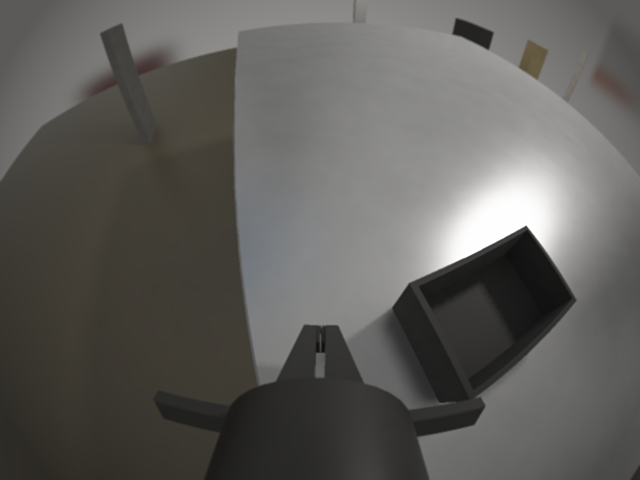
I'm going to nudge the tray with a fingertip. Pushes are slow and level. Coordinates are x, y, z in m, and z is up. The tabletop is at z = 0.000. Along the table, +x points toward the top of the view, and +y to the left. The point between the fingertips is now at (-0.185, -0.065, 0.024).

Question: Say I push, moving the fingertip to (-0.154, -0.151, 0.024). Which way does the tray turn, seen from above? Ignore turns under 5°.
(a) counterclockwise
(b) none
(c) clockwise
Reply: c
